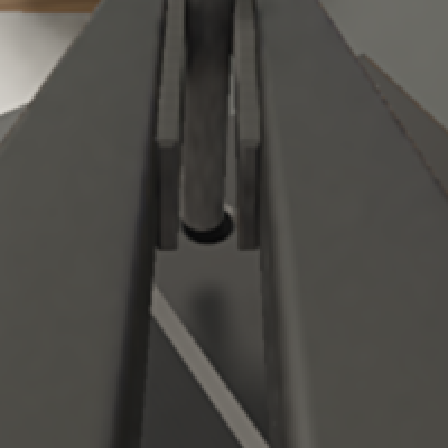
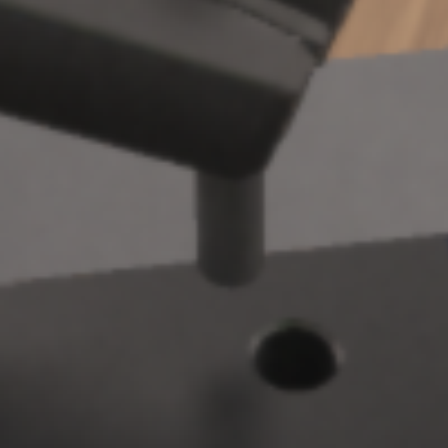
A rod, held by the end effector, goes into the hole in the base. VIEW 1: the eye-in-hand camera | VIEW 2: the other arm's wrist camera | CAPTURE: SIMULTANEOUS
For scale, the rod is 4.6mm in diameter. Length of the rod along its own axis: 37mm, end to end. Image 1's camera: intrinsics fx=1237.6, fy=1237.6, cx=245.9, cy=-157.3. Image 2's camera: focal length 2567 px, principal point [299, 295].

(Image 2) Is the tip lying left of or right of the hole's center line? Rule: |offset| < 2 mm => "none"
Left
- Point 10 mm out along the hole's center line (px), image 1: [205, 159]
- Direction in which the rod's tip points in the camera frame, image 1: [-0.05, 0.84, 0.54]
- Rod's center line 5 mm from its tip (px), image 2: [230, 220]
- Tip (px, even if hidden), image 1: [202, 216]
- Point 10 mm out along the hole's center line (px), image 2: [301, 261]
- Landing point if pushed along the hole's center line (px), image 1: [204, 258]
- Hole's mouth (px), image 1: [208, 222]

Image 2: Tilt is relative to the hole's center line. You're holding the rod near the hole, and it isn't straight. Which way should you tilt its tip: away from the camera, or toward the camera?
toward

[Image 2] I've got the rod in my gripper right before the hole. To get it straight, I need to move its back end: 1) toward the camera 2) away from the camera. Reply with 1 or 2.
2

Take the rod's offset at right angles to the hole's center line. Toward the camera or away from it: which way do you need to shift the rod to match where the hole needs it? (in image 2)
Toward

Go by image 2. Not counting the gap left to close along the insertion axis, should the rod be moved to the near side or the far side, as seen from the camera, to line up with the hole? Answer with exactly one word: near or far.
near
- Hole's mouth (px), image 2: [295, 355]
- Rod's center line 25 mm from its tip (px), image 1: [209, 39]
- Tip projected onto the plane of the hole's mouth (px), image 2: [229, 328]
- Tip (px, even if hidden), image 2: [231, 265]

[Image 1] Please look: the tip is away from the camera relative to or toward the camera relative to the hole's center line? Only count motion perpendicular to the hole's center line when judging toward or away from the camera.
Toward

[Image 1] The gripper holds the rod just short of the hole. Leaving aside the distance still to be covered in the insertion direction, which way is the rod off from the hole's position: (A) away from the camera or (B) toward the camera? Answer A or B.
B
